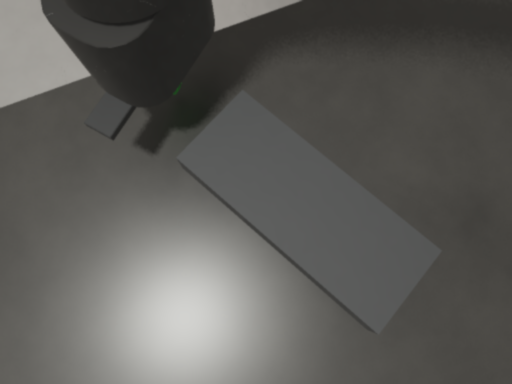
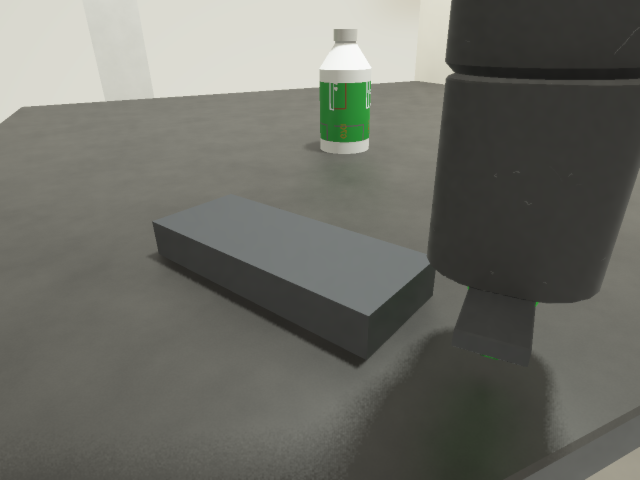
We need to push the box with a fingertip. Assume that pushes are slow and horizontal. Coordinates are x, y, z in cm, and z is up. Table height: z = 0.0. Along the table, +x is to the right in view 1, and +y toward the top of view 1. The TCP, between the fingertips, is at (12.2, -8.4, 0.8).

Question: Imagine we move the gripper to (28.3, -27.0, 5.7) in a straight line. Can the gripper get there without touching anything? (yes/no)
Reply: no
